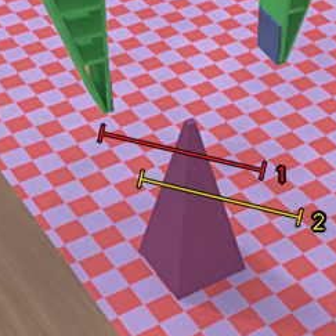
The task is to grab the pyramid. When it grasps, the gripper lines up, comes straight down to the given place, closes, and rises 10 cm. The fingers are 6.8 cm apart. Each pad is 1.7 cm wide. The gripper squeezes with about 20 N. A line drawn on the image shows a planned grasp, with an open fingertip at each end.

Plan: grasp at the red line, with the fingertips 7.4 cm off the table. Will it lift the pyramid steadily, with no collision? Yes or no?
No
